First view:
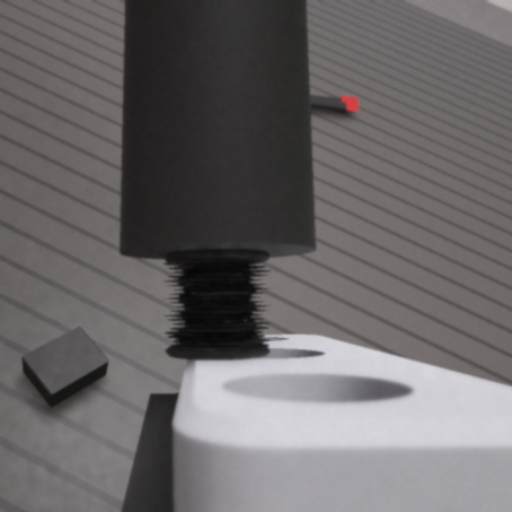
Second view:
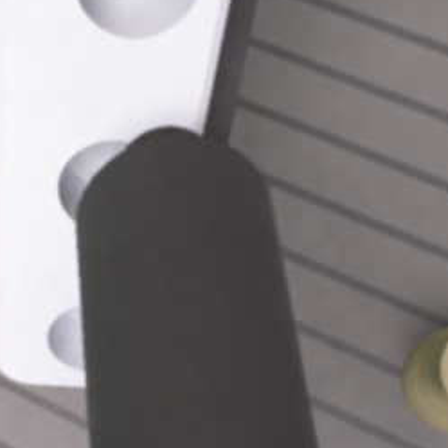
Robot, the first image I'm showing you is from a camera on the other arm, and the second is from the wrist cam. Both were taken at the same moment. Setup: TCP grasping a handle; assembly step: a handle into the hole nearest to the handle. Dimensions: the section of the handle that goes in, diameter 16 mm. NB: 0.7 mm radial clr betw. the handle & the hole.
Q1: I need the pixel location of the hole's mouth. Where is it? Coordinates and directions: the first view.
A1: [268, 352]

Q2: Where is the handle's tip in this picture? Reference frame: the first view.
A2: [217, 354]

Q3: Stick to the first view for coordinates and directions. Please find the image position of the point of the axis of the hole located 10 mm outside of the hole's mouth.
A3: [268, 288]

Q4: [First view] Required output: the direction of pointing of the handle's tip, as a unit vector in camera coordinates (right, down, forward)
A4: [0.01, 1.00, 0.08]

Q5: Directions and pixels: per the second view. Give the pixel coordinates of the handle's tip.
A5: [165, 169]

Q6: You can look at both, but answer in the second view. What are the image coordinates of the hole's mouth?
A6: [111, 189]

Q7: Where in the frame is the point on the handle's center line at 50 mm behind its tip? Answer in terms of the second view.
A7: [195, 403]

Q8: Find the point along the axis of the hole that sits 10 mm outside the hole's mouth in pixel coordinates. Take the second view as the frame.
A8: [112, 226]

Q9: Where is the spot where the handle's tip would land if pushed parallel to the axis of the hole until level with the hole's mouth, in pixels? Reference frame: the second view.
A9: [165, 169]

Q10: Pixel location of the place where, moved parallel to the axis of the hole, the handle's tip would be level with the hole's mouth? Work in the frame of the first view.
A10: [217, 356]

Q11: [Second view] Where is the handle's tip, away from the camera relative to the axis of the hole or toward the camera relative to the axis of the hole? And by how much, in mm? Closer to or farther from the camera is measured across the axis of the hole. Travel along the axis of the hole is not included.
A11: toward, 2.6 mm

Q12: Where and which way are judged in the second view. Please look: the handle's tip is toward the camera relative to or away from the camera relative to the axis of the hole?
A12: toward

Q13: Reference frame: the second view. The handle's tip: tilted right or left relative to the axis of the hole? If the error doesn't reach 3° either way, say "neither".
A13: neither

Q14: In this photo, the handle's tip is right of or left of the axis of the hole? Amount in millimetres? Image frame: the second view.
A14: right, 8.8 mm

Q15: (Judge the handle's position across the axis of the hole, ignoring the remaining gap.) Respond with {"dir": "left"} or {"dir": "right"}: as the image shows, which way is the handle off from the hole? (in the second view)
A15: {"dir": "right"}
